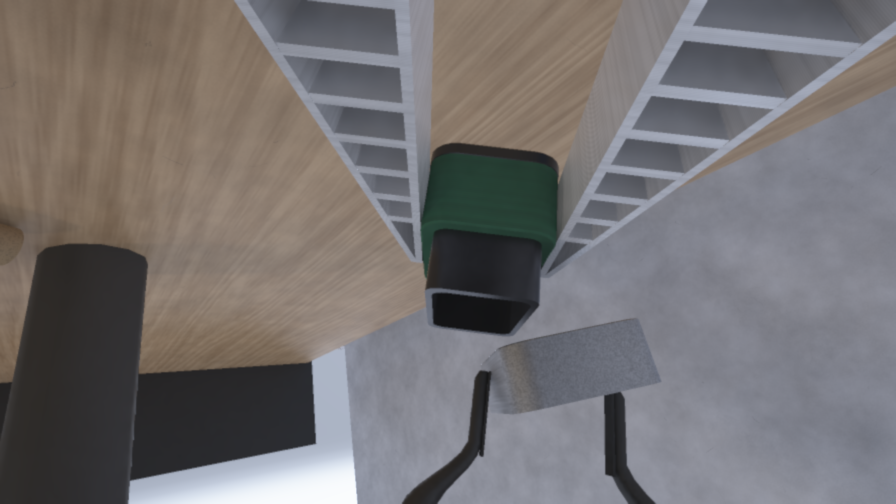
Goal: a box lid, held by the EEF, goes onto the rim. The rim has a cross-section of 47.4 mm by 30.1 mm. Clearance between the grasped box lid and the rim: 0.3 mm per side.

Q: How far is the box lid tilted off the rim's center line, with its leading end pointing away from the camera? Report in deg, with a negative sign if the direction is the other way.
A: -5
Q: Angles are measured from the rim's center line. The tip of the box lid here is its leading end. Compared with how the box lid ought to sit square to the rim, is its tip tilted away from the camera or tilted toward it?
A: Toward it
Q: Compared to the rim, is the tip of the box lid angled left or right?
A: Left.
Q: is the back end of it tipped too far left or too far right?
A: right
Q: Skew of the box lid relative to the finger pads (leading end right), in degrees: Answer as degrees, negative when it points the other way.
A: -19
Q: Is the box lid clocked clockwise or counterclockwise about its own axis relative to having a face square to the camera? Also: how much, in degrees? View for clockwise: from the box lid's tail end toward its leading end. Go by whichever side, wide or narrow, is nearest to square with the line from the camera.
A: 16° clockwise
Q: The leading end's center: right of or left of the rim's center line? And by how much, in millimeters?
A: 21.3 mm right
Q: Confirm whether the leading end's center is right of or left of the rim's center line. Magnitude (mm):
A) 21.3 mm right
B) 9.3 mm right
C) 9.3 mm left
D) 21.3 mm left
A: A
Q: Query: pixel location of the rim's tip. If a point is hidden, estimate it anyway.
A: (475, 316)
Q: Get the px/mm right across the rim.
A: 3.3
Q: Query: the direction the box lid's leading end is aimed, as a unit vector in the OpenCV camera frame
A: [-0.20, -0.92, 0.34]
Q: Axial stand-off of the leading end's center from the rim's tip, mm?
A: 7.2 mm
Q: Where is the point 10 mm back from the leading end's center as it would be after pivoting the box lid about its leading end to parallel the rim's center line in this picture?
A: (546, 382)
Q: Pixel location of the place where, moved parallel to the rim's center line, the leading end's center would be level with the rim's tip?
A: (547, 321)
